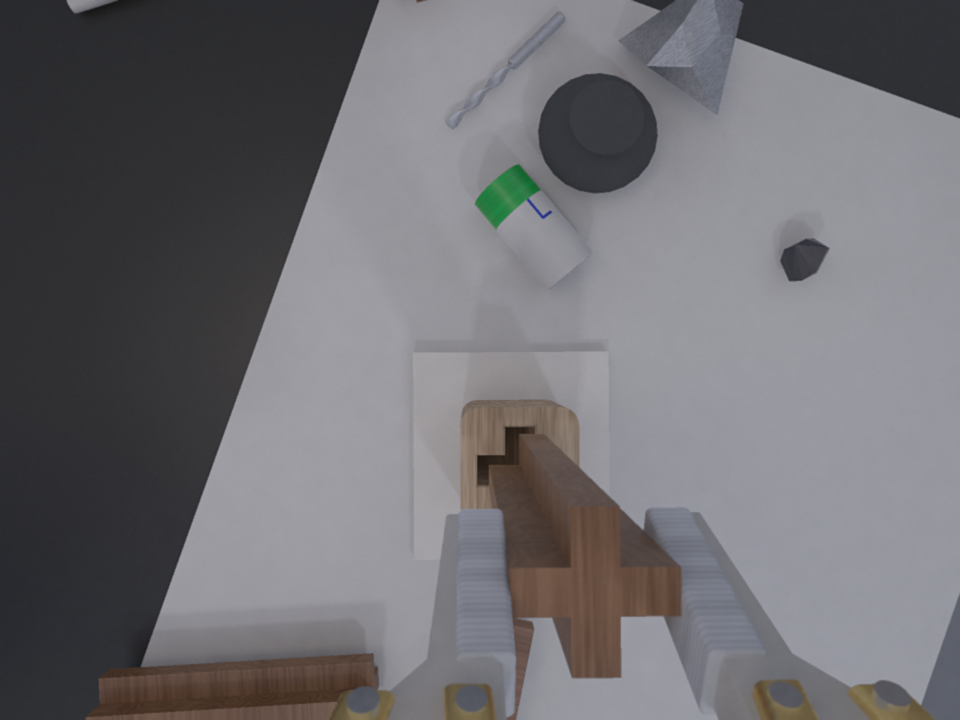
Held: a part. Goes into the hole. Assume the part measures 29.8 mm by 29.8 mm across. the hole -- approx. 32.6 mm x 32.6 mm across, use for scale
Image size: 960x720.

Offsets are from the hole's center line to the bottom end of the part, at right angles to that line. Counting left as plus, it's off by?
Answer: -3 mm
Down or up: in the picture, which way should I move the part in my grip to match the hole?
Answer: down
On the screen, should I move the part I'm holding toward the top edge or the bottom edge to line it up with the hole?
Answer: bottom
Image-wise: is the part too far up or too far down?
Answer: Too far up
